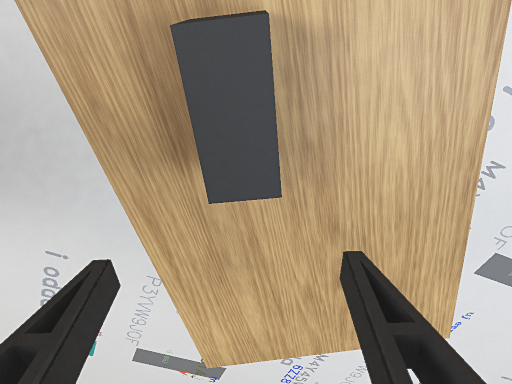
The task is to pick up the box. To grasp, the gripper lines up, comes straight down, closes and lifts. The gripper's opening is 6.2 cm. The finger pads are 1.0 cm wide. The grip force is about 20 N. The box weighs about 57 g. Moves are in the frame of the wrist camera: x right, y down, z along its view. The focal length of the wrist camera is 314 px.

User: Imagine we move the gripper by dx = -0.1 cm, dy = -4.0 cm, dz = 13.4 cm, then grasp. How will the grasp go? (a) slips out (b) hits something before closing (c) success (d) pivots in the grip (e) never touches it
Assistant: c

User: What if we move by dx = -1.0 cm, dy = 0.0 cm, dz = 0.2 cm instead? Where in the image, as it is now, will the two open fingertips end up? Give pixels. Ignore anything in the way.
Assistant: [82, 271] and [302, 263]

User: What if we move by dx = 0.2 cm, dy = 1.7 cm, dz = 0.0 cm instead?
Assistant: [123, 332] and [348, 325]
